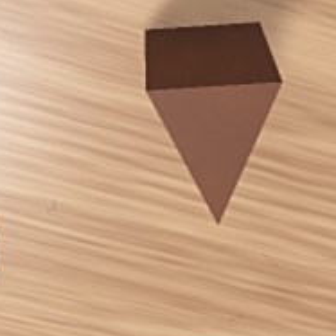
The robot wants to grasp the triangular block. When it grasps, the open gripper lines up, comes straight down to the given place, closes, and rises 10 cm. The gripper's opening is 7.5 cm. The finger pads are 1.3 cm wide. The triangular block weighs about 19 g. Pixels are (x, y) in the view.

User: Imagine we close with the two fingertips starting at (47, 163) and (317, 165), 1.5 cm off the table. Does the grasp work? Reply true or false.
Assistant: true
